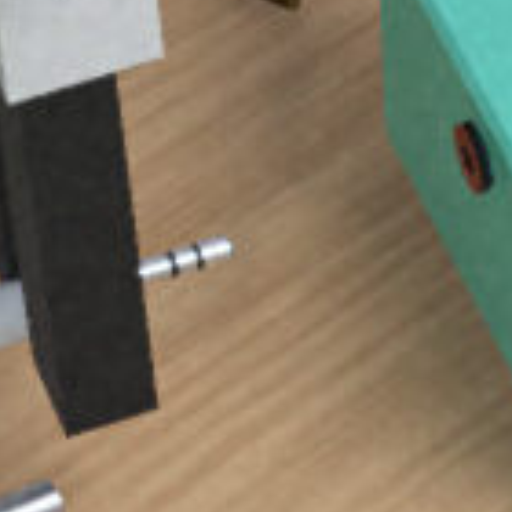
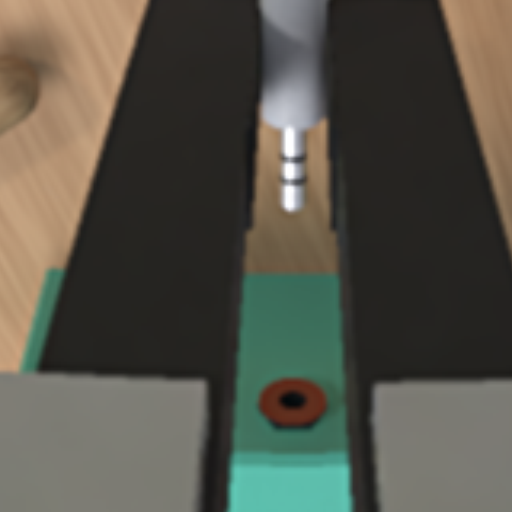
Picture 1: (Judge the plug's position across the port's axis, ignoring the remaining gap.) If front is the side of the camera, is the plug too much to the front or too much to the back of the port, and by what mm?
Too much to the back, 1.9 mm.
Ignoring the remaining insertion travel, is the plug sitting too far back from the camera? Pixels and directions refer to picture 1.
Yes.
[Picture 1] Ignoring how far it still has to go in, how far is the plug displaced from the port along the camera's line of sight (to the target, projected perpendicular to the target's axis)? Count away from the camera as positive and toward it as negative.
+1.9 mm
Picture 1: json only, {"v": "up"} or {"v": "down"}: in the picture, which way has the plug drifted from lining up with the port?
{"v": "down"}
